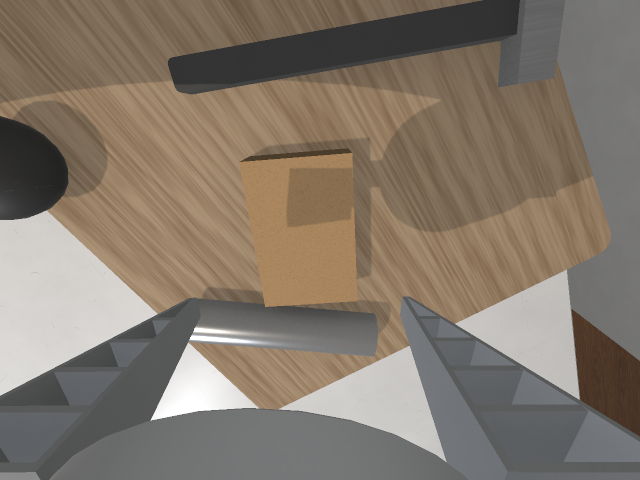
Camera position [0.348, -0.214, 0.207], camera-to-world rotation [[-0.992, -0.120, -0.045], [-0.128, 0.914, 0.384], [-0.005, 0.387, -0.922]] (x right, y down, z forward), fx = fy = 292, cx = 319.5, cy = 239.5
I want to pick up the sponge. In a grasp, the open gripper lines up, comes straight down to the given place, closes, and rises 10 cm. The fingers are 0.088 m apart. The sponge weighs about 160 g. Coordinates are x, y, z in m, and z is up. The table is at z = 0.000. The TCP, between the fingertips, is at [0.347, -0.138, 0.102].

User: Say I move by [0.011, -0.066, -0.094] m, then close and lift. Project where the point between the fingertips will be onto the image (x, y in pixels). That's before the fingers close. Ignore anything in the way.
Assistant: [302, 132]

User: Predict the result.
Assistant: The fingers miss it, and close on air.

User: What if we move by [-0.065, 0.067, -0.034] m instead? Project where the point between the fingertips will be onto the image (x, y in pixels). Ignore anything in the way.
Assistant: [393, 371]

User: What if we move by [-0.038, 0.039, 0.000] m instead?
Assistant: [367, 380]

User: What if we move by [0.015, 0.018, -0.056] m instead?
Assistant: [279, 274]

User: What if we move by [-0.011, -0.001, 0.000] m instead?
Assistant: [325, 307]
